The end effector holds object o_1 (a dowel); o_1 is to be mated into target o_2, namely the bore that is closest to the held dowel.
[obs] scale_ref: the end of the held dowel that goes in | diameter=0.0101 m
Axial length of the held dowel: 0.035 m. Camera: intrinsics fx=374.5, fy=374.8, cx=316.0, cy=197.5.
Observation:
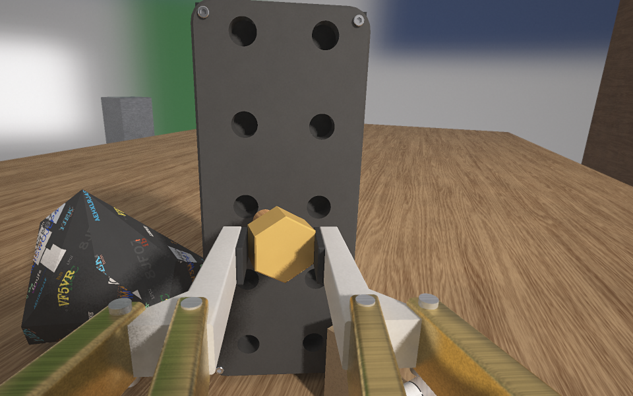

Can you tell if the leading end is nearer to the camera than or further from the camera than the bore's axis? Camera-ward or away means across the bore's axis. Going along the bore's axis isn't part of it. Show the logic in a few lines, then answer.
Leading end at (264, 219), bore at (245, 206)
Gap along the axis ≈ 7.0 mm
Pushed straight in, it lands at (264, 214)
Its miss has a component of 3.9 px further from the camera
Scale that way ≈ 2.11 px/mm
Offset = 3.9 / 2.11 = 1.8 mm
=> Further

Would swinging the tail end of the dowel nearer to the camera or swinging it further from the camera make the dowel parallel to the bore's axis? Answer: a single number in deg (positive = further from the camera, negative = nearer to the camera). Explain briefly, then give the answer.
Leading end at (264, 219)
30 mm back along its center line: (282, 245)
If it were straight, that would be at (260, 248)
The difference has a component of 5.7 px nearer to the camera
At about 2.57 px/mm, that's 5.7 / 2.57 = 2.2 mm
Its tail end leans asin(2.2 / 30) = 4° that way, so its leading end points further from the camera
=> 4

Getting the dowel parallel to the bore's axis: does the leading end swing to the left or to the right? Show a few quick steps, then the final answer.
Leading end at (264, 219)
30 mm back along its center line: (282, 245)
If it were straight, that would be at (260, 248)
The difference has a component of 20.9 px to the right
At about 2.78 px/mm, that's 20.9 / 2.78 = 7.5 mm
Its tail end leans asin(7.5 / 30) = 14° that way, so its leading end points to the left
=> Right

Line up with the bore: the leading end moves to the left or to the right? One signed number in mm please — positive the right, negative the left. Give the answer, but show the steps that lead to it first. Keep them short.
Leading end at (264, 219), bore at (245, 206)
Gap along the axis ≈ 7.0 mm
Pushed straight in, it lands at (264, 214)
Its miss has a component of 20.0 px to the right
Scale that way ≈ 2.24 px/mm
Offset = 20.0 / 2.24 = 8.9 mm
=> -8.9
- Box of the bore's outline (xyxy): [233, 195, 258, 218]
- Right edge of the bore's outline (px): (258, 209)
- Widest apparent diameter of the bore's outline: 25 px
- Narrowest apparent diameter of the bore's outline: 23 px
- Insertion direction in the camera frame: [-0.09, -0.28, 0.96]
